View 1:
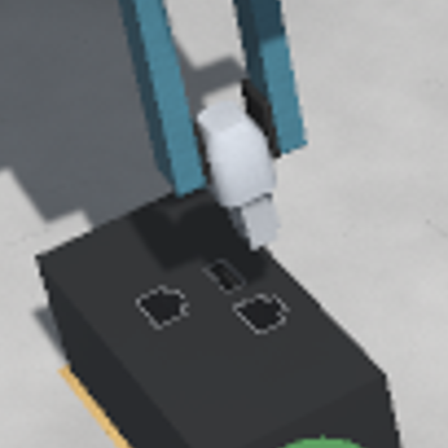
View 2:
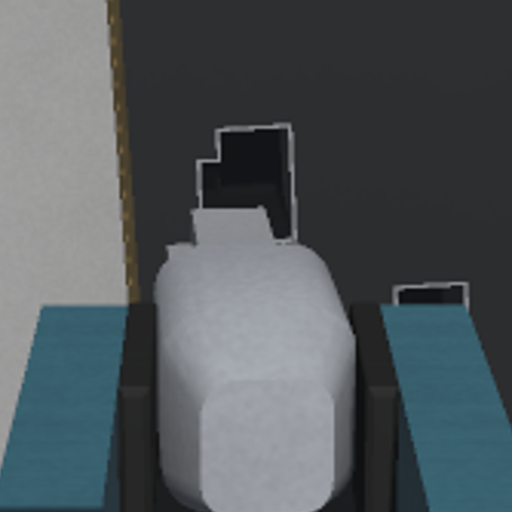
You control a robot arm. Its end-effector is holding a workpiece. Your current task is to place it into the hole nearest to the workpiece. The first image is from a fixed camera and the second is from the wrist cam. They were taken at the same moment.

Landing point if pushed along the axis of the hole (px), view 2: (218, 185)
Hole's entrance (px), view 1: (259, 313)
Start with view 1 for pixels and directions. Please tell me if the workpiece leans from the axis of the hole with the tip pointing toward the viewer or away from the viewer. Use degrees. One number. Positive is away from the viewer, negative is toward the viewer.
1
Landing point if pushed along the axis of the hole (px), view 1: (274, 307)
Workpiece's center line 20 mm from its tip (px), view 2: (248, 360)
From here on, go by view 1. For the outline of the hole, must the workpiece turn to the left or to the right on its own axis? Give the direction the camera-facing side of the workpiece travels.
Right
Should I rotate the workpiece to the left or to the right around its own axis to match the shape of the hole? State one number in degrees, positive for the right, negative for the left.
3
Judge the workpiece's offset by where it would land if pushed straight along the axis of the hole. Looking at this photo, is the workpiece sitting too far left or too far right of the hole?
It's sitting too far right.
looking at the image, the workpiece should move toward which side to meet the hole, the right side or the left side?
the left side
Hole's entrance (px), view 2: (256, 185)
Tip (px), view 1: (256, 232)
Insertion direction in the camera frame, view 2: [-0.03, -0.22, 0.98]
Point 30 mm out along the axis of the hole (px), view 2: (276, 296)
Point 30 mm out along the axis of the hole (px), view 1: (235, 216)
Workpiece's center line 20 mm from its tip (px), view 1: (236, 167)
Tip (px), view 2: (227, 268)
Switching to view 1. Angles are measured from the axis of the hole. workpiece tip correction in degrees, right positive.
-2
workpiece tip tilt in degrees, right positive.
2
